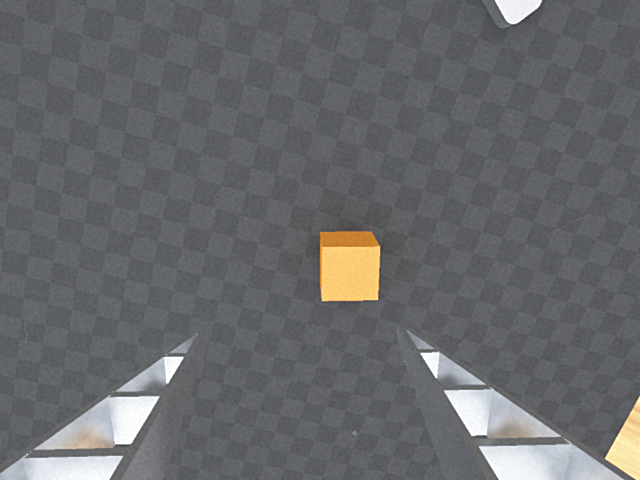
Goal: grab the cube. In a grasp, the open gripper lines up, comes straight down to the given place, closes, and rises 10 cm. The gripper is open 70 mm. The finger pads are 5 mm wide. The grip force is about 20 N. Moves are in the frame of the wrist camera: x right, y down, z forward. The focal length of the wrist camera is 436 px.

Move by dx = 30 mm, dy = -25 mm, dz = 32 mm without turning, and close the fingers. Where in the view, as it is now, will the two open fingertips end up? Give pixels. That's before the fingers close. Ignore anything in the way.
(293, 260) and (450, 259)

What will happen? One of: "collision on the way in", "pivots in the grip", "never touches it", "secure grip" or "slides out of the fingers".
secure grip
